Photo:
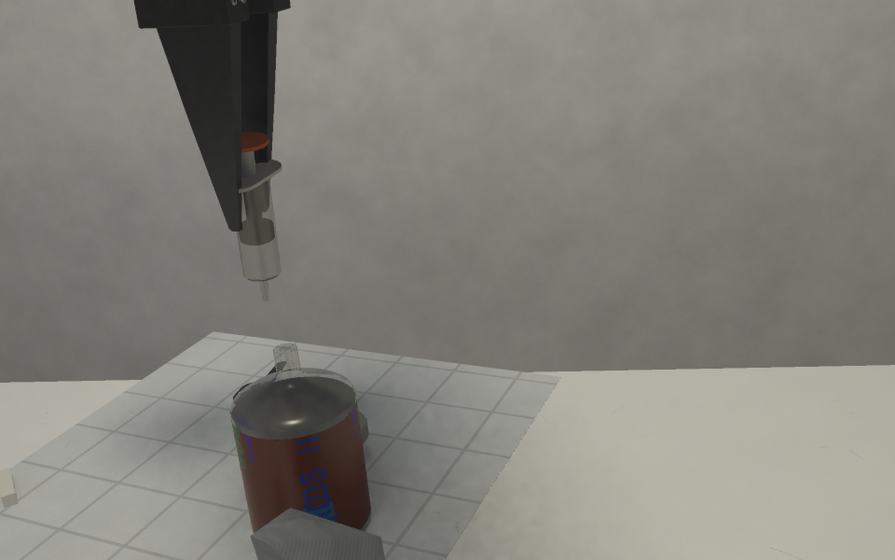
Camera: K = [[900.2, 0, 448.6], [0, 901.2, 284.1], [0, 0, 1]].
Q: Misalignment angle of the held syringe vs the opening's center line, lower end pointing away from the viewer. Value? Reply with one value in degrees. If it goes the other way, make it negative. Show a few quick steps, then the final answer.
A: If it were straight, the held syringe would be seen about 69° from end-on
It's seen about 60° from end-on
Its rear end leans 69 - 60 = 9° toward the viewer, so its lower end points away from the viewer
So: +9

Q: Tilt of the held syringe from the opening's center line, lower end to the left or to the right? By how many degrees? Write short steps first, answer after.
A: Lower end at (266, 299)
50 mm back along its center line: (252, 200)
If it were straight, that would be at (248, 194)
The difference has a component of 2.5 px to the right
At about 2.35 px/mm, that's 2.5 / 2.35 = 1.1 mm
Its rear end leans asin(1.1 / 50) = 1° that way, so its lower end points to the left
So: left, 1 deg

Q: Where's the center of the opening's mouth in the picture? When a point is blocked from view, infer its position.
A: (284, 348)

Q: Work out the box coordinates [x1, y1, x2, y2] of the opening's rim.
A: [279, 345, 290, 350]

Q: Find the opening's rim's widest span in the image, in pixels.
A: 11 px

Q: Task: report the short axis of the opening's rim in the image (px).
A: 5 px

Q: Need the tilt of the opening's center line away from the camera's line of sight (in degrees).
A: 65 deg

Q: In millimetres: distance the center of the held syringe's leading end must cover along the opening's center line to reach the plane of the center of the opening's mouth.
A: 24.8 mm

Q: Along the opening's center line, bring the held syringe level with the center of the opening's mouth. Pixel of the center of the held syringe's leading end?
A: (274, 348)
